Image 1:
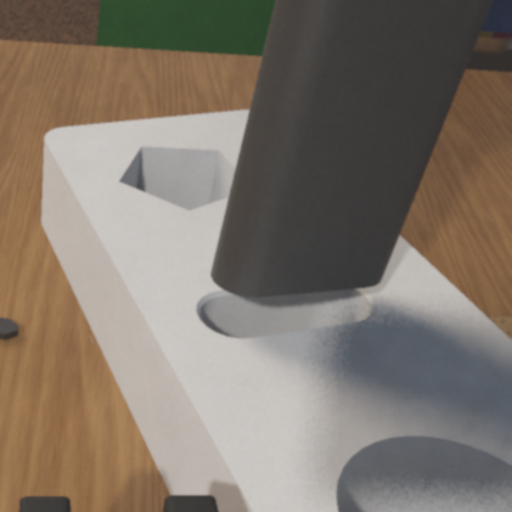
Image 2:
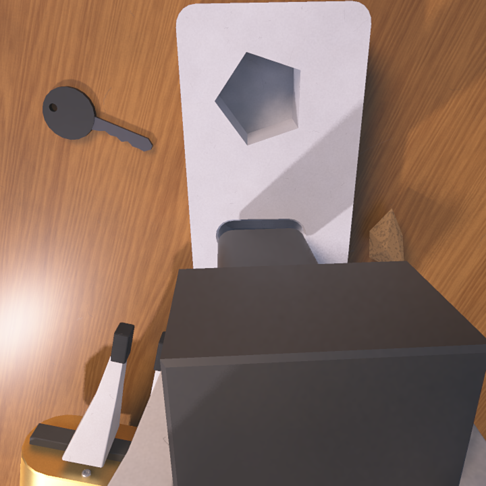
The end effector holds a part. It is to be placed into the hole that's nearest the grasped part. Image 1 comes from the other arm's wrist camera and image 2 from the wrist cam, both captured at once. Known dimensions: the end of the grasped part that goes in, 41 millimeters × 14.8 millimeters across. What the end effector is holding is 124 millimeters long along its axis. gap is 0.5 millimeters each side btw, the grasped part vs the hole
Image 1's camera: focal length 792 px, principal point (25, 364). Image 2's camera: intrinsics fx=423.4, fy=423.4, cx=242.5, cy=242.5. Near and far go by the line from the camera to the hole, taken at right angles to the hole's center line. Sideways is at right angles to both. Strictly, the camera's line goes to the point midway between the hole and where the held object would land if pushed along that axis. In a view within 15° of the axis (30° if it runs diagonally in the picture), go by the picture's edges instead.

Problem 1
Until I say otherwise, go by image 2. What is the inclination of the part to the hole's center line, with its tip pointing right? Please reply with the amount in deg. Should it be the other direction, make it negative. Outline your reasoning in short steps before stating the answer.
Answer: Tip at (261, 244)
50 mm back along its center line: (274, 295)
If it were straight, that would be at (266, 302)
The difference has a component of 9.1 px right
At about 2.8 px/mm, that's 9.1 / 2.8 = 3.2 mm
Its rear end leans asin(3.2 / 50) = 4° that way, so its tip points left
=> -4
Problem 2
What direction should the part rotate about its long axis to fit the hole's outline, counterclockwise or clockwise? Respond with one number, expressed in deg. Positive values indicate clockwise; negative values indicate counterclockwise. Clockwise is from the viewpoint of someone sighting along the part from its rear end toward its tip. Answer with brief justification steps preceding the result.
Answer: Across its tip, its midline runs from (218, 245) to (304, 242)
Matched to the hole, that would run from (218, 245) to (304, 242)
So it's rolled about 0°
=> 0
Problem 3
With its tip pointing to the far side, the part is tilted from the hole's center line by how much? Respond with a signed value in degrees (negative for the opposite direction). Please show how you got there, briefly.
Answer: Tip at (261, 244)
50 mm back along its center line: (274, 295)
If it were straight, that would be at (266, 302)
The difference has a component of 6.7 px to the near side
At about 2.38 px/mm, that's 6.7 / 2.38 = 2.8 mm
Its rear end leans asin(2.8 / 50) = 3° that way, so its tip points to the far side
=> 3
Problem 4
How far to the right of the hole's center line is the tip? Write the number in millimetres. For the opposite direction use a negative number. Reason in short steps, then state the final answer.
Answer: Tip at (261, 244), hole at (260, 236)
Gap along the axis ≈ 8.9 mm
Pushed straight in, it lands at (260, 236)
Its miss has a component of 0.0 px left
Scale that way ≈ 2.06 px/mm
Offset = 0.0 / 2.06 = 0.0 mm
=> 0.0
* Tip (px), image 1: (297, 274)
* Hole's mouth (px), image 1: (287, 305)
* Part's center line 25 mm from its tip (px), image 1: (330, 170)
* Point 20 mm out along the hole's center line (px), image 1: (309, 232)
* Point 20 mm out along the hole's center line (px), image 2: (262, 254)
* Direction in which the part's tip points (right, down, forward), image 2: [-0.05, -0.36, 0.93]
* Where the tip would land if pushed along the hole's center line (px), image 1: (287, 306)
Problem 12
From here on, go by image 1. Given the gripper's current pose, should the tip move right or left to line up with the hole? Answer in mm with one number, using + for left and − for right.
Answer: 0.1
